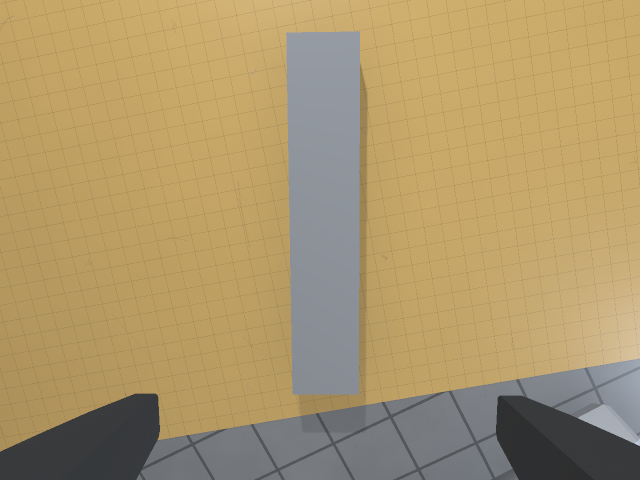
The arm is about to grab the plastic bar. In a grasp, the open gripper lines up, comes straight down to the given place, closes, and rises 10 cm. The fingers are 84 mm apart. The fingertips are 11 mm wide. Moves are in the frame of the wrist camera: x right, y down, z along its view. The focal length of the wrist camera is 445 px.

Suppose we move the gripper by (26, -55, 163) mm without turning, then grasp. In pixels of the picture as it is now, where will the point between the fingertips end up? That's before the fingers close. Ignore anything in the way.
(364, 221)

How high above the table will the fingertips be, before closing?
9 mm

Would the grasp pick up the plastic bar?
No.

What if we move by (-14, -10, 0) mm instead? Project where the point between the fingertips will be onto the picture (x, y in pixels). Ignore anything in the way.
(269, 376)

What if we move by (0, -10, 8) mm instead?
(326, 365)
